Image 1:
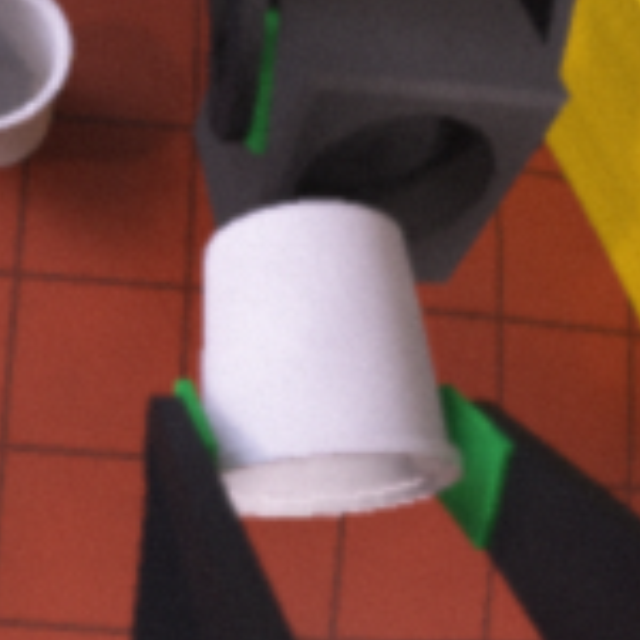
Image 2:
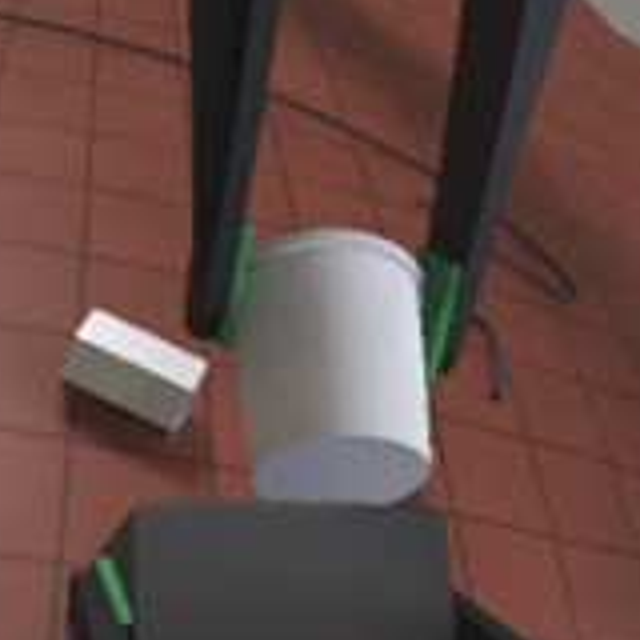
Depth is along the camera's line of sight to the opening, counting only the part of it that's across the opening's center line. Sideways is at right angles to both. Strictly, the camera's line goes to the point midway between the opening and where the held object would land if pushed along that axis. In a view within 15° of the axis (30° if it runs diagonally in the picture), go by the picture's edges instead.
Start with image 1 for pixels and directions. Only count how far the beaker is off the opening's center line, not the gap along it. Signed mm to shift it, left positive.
-15.3 mm
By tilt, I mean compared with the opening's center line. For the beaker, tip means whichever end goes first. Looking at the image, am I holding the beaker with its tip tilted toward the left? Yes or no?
No
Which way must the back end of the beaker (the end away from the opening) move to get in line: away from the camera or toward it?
Toward it
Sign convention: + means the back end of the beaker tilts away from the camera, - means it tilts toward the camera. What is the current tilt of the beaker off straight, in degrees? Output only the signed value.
+6.5
